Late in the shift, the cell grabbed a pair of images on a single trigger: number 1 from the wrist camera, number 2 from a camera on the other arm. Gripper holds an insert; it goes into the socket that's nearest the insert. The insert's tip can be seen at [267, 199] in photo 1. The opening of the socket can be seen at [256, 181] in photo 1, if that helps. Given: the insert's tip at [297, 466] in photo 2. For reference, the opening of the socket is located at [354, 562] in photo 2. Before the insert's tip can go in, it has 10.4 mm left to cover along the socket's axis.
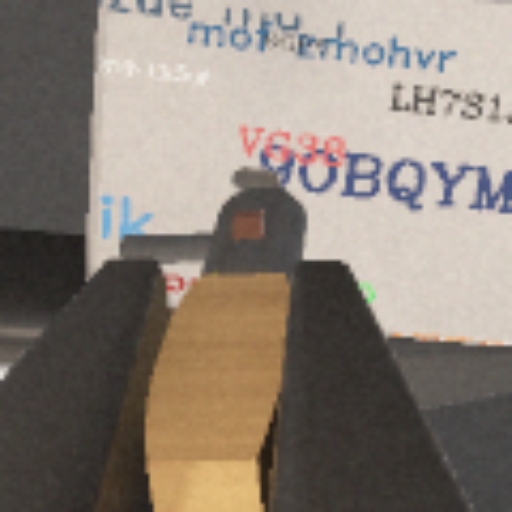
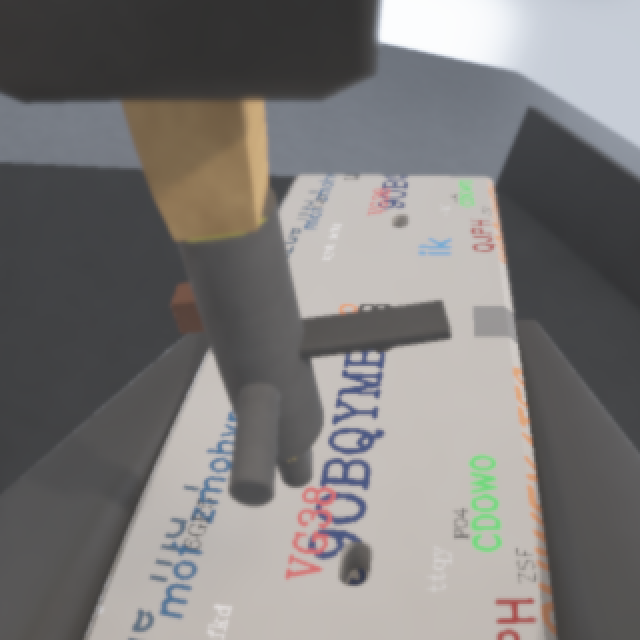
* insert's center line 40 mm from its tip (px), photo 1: [214, 448]
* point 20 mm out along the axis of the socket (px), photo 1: [236, 287]
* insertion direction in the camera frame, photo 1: [-0.01, -0.29, 0.96]
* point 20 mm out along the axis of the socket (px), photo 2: [328, 383]
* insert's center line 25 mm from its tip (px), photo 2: [206, 126]
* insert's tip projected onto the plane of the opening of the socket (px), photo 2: [315, 544]
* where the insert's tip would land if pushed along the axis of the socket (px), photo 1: [275, 150]
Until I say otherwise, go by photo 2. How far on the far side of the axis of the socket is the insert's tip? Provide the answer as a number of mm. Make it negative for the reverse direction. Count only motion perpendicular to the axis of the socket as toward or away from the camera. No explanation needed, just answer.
2.3
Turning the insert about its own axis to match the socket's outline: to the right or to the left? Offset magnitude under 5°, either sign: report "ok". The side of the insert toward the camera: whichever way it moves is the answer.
left
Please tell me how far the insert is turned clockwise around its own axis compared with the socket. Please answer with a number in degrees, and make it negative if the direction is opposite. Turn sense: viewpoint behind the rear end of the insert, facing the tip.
-10
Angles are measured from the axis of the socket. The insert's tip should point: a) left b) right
a
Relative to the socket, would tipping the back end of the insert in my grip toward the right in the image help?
Yes
